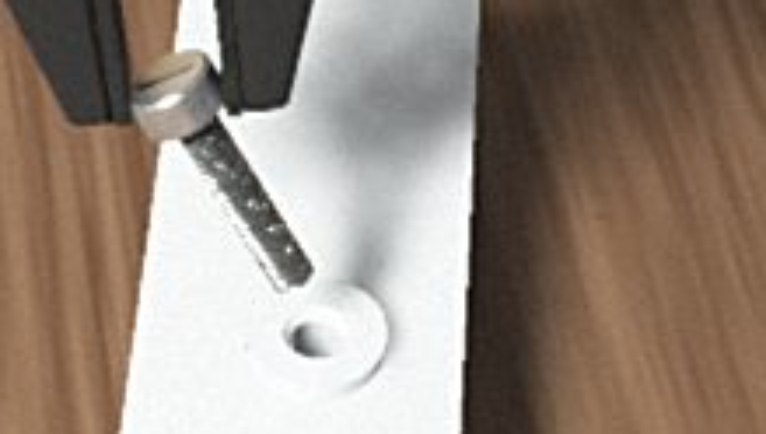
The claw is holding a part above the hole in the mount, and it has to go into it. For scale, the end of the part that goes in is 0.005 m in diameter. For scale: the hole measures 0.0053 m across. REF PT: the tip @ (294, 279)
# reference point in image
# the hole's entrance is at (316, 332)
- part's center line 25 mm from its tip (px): (180, 98)
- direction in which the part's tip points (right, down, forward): [0.48, 0.66, 0.57]
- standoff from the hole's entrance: 9.7 mm
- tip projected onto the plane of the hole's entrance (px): (295, 336)
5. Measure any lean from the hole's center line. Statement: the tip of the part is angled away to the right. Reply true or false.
true
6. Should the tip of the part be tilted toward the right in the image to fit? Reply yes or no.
no
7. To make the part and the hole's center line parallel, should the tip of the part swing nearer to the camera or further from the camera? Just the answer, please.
further
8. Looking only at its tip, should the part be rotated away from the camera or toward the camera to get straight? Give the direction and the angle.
Away from the camera, 14°
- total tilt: 30°
